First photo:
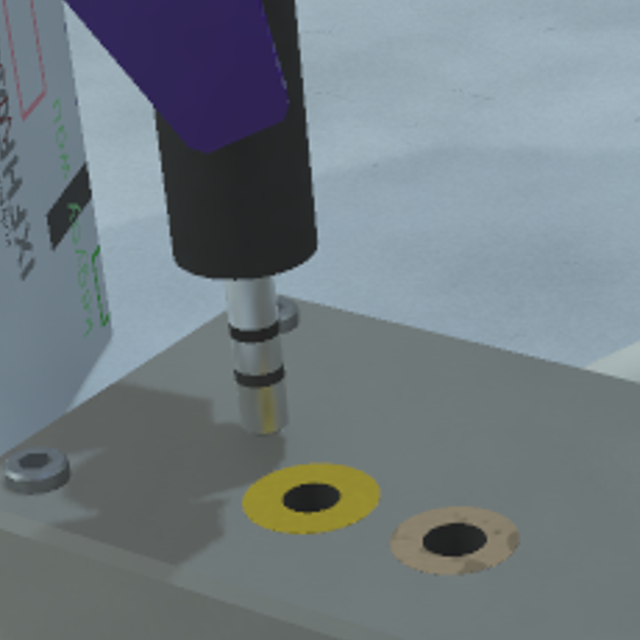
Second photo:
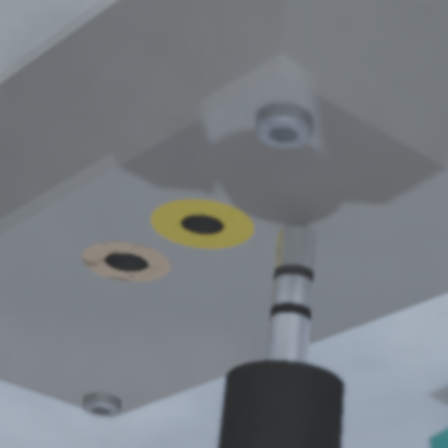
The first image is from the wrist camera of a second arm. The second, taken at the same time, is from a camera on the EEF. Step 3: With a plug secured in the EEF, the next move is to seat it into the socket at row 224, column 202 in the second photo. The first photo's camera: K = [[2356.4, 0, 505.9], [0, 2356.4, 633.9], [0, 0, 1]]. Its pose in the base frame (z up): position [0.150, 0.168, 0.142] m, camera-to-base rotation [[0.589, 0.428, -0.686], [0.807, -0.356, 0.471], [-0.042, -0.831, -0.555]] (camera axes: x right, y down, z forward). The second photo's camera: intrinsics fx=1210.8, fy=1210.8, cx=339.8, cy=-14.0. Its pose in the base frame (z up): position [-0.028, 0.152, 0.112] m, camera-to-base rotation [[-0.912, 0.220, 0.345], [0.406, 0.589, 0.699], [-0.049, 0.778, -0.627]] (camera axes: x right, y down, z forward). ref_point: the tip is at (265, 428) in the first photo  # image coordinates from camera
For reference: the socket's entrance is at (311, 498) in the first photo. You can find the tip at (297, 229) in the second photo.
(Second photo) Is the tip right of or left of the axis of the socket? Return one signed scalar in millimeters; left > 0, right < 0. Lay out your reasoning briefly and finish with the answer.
Tip at (297, 229), socket at (202, 224)
Gap along the axis ≈ 1.1 mm
Pushed straight in, it lands at (298, 218)
Its miss has a component of 94.7 px right
Scale that way ≈ 10.98 px/mm
Offset = 94.7 / 10.98 = 8.6 mm
Final answer: -8.6
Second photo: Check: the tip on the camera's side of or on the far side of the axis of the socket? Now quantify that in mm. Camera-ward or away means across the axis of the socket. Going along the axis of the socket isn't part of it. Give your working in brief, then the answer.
The second photo: tip at (297, 229), socket at (202, 224)
The first photo: tip at (265, 428), socket at (311, 498)
Let g be the gap along the axis, d the offset away from the second photo's camera, and s the offset to the right in the second photo
s ≈ 8.6 mm
In the second photo it looks -0.5 mm out along the axis: 0.89 g + 0.46 d - 0.02 s = -0.5
In the first photo it looks -2.7 mm across the axis (right is positive): 1.0 d + 0.02 s = -2.7
Solving: g = 1.1 mm, d = -2.9 mm
Final answer: 2.9 mm to the camera's side
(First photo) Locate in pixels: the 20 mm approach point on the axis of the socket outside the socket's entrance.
(284, 230)
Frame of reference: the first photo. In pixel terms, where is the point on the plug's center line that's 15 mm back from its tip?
(244, 235)
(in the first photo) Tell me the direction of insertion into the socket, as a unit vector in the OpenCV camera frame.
[0.04, 0.83, 0.56]
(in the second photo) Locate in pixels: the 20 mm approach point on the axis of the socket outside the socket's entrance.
(172, 445)
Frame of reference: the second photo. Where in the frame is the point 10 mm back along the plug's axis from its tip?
(288, 336)
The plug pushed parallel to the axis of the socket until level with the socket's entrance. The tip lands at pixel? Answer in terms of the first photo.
(267, 441)
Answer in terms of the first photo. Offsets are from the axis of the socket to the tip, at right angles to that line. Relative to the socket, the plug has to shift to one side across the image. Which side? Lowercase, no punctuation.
right
